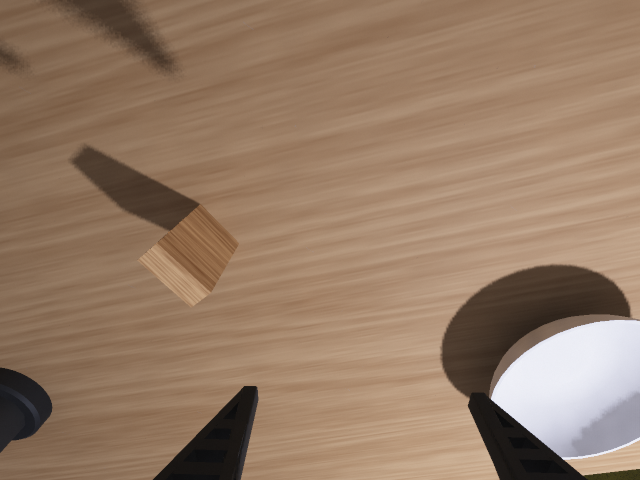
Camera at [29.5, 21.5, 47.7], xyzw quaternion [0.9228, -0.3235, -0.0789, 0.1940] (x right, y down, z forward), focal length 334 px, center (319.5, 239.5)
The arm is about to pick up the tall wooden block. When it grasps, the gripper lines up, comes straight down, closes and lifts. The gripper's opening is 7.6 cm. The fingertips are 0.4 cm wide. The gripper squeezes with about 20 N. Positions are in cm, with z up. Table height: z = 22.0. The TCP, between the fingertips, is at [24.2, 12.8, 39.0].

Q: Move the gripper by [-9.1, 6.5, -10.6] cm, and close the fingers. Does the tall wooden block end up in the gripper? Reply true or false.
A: true

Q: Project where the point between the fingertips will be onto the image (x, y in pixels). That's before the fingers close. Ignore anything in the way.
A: [178, 266]
